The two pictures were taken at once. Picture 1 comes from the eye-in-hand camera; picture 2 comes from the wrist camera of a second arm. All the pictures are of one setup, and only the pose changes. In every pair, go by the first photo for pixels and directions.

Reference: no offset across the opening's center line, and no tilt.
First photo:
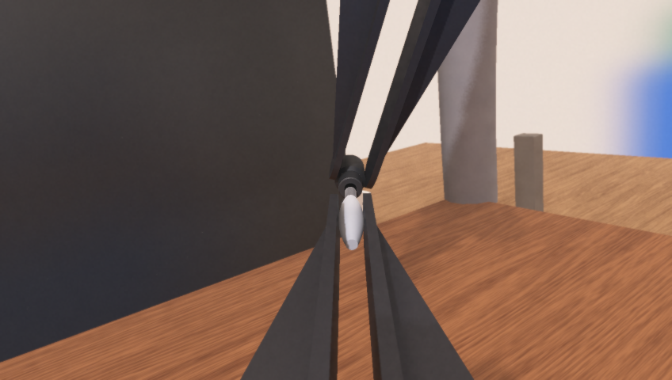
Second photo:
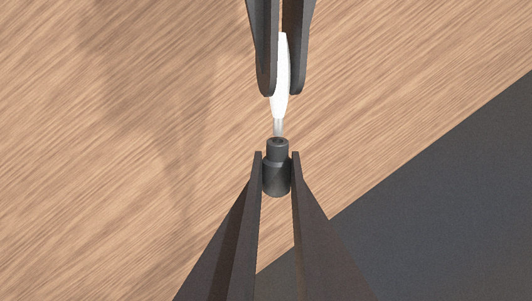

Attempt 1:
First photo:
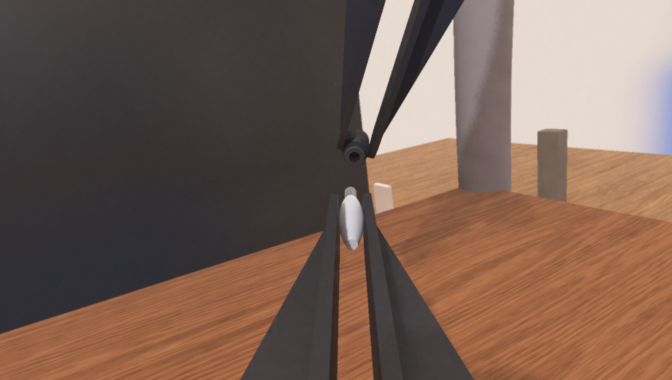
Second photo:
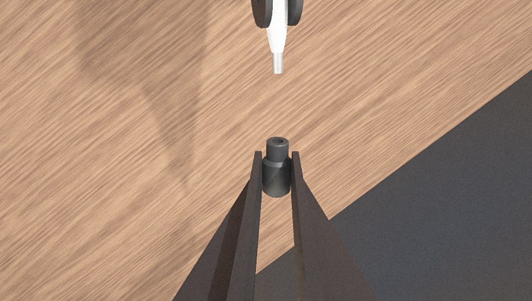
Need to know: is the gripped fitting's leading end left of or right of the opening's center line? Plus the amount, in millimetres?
0 mm

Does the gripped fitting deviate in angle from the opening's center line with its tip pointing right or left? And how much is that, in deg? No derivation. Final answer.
3 deg left

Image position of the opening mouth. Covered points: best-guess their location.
(354, 157)

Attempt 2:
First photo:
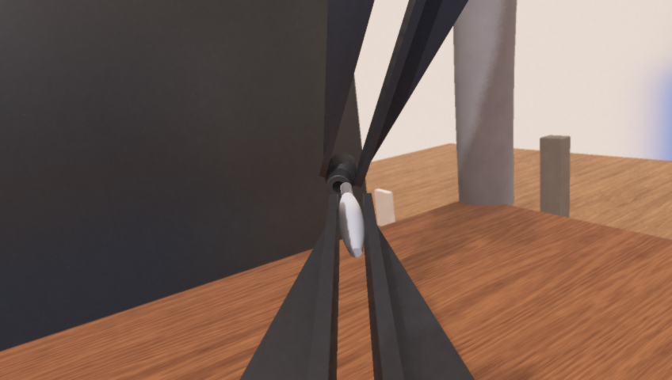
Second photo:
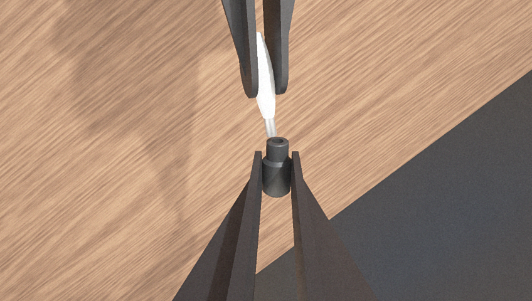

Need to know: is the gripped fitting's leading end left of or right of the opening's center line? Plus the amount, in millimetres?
3 mm right

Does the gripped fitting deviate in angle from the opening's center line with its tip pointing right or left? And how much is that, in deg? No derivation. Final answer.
9 deg left

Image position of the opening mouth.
(338, 186)

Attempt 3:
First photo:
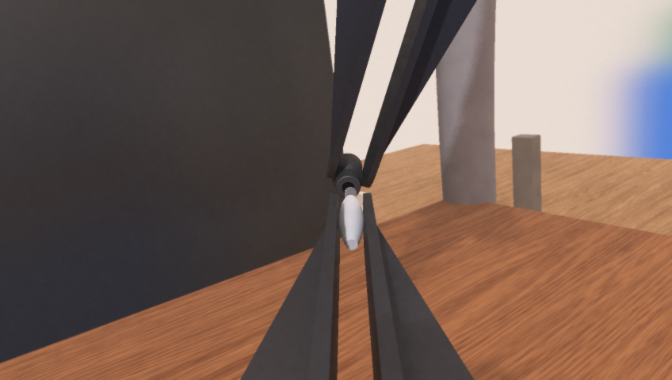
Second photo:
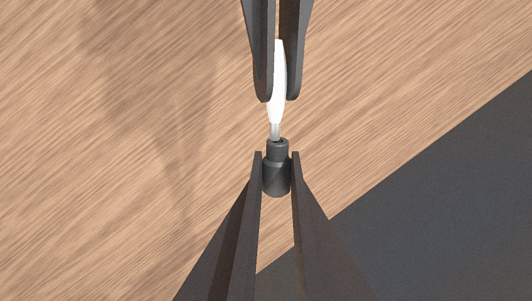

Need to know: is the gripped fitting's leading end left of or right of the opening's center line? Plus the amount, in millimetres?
1 mm right

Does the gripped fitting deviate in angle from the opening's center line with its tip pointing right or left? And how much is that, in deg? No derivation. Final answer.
0 deg

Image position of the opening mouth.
(348, 187)
